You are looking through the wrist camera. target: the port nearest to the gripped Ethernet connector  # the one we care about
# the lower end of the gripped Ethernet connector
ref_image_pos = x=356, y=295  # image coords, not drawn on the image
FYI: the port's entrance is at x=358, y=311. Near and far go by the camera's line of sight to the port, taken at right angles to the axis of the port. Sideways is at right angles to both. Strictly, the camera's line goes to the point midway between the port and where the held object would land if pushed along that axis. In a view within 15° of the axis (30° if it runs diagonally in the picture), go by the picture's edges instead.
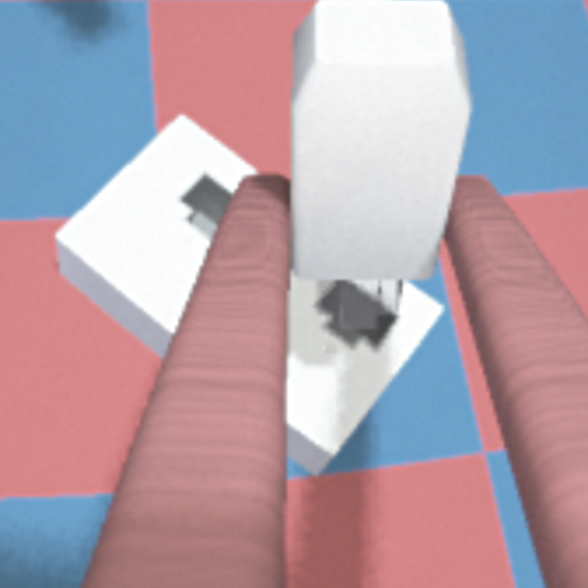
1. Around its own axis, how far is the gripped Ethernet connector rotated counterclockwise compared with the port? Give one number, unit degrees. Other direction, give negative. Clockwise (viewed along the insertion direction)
36
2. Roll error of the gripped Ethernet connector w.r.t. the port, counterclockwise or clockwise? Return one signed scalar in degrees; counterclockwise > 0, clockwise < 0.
36
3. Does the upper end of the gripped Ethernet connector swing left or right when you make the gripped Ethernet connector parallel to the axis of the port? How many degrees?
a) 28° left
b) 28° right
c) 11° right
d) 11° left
c
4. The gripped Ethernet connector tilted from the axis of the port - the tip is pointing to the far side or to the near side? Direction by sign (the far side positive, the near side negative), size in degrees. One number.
-1
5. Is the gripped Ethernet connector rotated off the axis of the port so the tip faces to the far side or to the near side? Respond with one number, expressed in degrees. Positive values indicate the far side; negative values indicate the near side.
-1
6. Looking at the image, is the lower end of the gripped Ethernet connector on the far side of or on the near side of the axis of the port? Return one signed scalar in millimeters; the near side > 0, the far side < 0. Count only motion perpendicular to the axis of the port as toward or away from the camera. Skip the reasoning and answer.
9.9
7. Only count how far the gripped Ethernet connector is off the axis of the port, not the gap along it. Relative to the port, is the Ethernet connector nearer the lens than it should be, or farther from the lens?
Nearer
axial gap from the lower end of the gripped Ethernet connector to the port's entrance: 25.9 mm
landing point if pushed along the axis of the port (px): x=324, y=353
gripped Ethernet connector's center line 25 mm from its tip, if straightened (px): x=398, y=218
